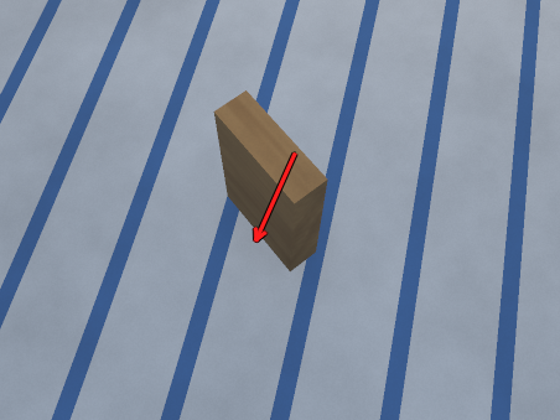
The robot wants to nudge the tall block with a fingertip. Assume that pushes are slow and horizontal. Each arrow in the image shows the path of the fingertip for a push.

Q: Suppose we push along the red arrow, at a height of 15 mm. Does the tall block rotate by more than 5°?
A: Yes
